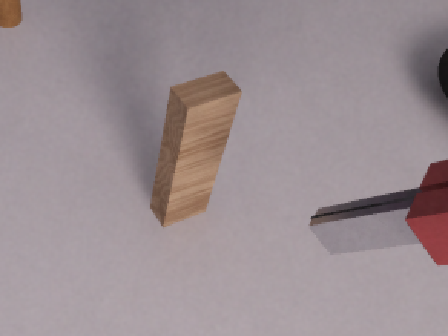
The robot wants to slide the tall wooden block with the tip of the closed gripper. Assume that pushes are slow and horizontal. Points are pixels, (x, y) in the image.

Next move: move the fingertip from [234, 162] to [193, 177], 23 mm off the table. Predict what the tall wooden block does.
It slides, and turns counterclockwise by about 20° (seen from above).
